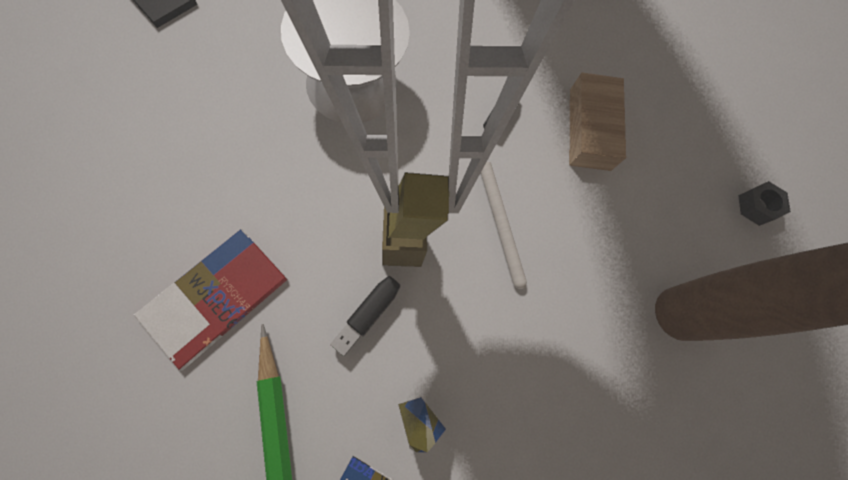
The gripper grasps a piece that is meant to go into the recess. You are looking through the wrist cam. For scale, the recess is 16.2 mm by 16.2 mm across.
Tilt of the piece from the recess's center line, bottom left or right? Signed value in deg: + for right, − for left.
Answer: -6
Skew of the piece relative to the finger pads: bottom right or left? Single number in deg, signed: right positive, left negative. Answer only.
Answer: -10
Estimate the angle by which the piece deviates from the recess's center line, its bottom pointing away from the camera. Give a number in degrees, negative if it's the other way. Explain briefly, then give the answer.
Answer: Bottom at (406, 221)
30 mm back along its center line: (418, 206)
If it were straight, that would be at (411, 193)
The difference has a component of 11.0 px closer to the camera
At about 2.72 px/mm, that's 11.0 / 2.72 = 4.0 mm
Its upper end leans asin(4.0 / 30) = 8° that way, so its bottom points farther from the camera
=> 8
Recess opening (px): (405, 228)
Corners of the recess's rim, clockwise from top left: (387, 210), (424, 211), (423, 247), (385, 245)
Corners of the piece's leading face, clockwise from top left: (391, 205), (422, 207), (421, 238), (390, 236)
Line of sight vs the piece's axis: 13°
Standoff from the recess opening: 12.0 mm
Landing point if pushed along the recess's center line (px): (405, 230)
